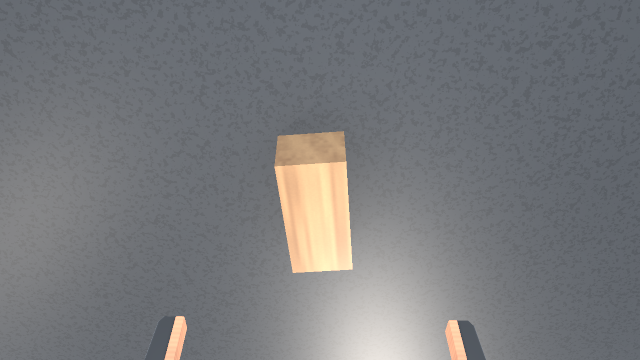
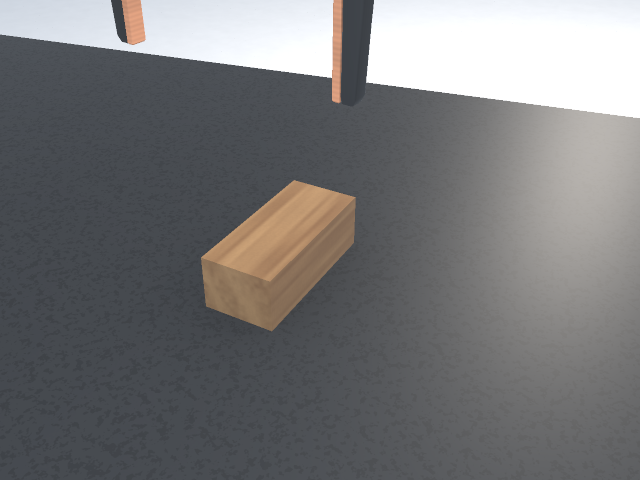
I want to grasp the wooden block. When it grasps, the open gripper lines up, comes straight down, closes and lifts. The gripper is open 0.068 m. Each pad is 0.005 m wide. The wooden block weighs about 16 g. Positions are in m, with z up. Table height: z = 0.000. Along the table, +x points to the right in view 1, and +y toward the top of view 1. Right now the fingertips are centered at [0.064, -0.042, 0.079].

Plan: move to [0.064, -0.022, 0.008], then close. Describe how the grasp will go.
The fingers miss it, and close on air.

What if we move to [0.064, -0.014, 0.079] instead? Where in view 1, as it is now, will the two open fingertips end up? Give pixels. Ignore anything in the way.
[165, 247] and [465, 252]

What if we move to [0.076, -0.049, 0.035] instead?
[250, 223] and [450, 227]

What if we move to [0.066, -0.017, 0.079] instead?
[173, 253] and [469, 258]

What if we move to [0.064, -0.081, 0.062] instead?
[216, 347] and [417, 350]

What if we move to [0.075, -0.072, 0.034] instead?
[253, 264] and [436, 267]

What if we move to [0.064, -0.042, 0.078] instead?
[186, 318] and [445, 321]
